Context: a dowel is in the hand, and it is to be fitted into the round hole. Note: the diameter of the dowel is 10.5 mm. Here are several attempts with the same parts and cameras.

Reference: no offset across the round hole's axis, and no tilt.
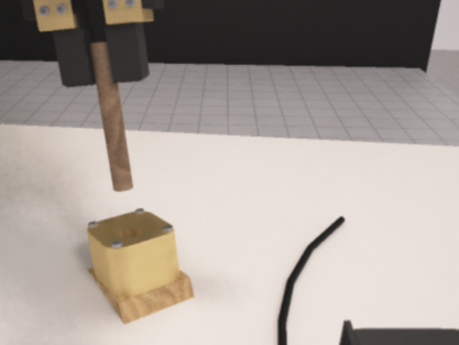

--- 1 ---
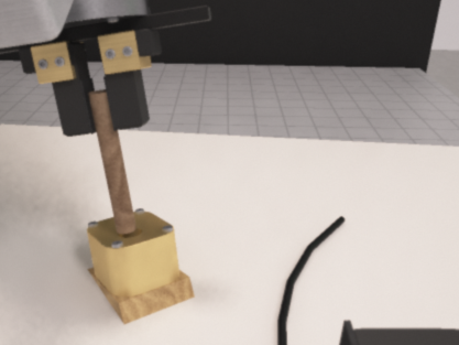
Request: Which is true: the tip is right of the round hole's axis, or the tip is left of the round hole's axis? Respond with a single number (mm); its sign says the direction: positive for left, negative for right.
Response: 2

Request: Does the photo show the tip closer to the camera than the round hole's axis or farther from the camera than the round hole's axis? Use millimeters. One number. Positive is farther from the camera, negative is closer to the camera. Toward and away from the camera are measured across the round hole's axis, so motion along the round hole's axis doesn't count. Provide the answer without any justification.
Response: -1

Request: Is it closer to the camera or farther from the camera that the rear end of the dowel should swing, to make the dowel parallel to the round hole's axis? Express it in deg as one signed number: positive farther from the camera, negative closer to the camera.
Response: 3

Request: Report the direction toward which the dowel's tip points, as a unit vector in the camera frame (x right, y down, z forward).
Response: [0.11, 0.93, 0.36]

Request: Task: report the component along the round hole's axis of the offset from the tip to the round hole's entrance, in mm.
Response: 3 mm

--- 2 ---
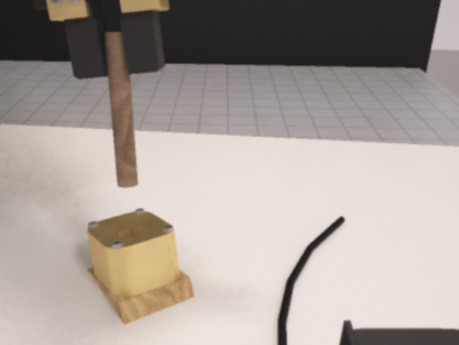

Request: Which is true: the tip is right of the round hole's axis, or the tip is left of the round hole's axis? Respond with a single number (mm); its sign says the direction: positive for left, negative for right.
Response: -2

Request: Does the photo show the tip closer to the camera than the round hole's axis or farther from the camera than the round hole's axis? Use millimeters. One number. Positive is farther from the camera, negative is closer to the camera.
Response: -8

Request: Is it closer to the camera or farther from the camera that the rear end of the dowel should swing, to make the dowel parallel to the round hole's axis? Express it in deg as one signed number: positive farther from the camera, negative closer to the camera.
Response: 1

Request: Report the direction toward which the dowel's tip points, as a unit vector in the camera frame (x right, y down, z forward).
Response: [0.02, 0.95, 0.31]

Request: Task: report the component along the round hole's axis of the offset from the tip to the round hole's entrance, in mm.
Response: 29 mm

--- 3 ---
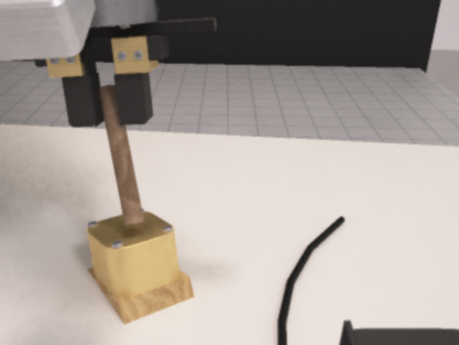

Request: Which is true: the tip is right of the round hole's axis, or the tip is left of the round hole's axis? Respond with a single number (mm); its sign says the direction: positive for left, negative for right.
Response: -3

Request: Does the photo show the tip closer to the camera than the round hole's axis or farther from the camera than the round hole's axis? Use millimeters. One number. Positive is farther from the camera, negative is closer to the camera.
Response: -5

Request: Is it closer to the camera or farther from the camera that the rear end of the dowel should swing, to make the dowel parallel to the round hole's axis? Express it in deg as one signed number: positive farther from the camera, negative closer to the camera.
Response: -22

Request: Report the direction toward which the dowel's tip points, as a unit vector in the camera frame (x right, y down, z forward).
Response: [0.20, 0.98, -0.06]

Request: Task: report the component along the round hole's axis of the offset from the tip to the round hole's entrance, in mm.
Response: 7 mm

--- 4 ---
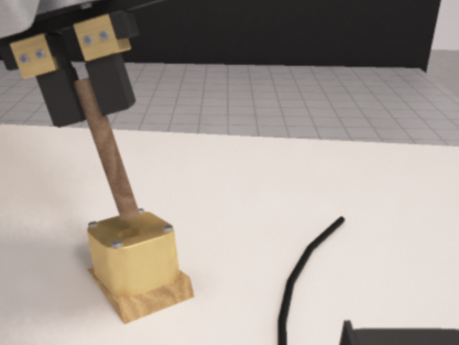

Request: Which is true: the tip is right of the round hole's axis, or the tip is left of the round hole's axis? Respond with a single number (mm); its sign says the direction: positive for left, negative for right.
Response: -1

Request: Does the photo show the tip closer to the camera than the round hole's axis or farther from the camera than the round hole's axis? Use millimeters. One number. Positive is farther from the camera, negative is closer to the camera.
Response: -1

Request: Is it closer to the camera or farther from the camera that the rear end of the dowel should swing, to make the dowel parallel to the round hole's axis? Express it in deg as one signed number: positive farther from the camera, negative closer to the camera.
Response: -3

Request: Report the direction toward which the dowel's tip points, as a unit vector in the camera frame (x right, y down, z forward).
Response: [0.26, 0.92, 0.28]

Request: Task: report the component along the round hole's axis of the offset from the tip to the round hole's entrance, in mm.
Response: 10 mm

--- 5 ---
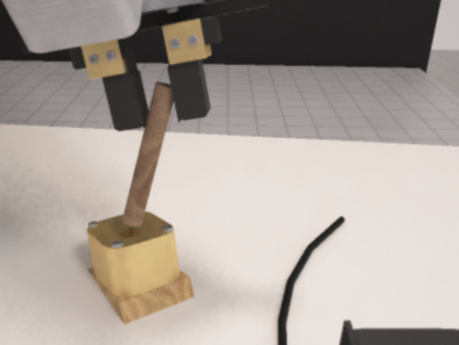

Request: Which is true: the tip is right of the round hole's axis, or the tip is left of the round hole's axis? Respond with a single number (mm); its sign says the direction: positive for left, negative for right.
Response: -2

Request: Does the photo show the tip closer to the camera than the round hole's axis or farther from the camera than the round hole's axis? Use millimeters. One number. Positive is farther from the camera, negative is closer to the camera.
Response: -5

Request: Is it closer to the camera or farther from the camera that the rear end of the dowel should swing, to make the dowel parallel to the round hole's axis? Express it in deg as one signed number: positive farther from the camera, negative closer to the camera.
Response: 7

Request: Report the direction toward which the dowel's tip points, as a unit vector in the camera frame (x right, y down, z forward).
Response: [-0.28, 0.90, 0.33]

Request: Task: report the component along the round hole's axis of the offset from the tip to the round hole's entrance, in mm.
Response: 8 mm

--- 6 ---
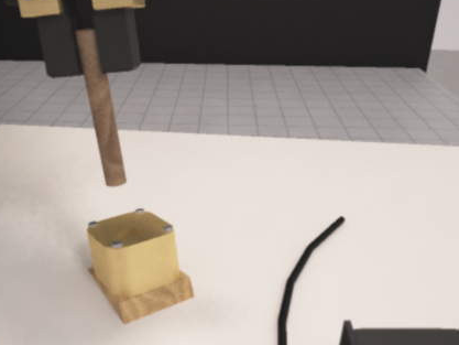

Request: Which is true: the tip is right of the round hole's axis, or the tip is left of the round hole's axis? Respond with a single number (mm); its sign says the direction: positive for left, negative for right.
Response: 3

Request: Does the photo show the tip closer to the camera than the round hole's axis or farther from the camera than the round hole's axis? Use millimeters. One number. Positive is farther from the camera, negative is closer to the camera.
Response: -9

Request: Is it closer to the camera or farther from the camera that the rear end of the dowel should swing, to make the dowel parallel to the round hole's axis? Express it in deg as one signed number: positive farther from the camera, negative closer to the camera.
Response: 5

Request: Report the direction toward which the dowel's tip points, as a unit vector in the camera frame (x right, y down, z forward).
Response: [0.10, 0.91, 0.39]

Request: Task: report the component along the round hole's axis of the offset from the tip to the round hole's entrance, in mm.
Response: 31 mm
